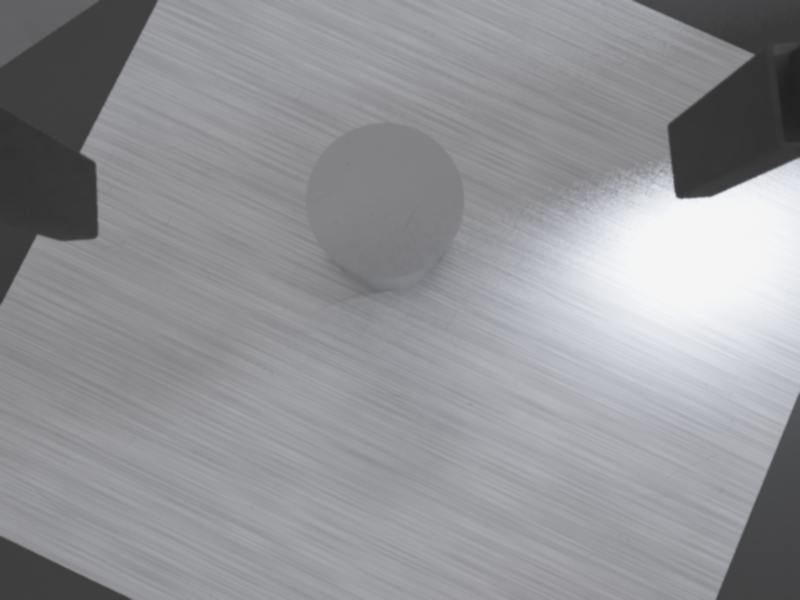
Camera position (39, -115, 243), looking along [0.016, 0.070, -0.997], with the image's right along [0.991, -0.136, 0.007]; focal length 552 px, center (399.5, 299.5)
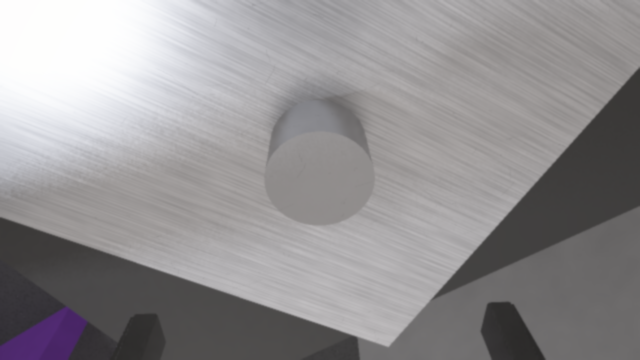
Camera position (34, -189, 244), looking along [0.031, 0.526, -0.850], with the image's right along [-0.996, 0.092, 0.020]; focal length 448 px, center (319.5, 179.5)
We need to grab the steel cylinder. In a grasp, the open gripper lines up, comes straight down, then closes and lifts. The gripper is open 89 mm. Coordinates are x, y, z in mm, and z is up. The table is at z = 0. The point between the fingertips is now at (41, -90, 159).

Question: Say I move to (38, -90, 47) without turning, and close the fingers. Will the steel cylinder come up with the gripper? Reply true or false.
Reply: false
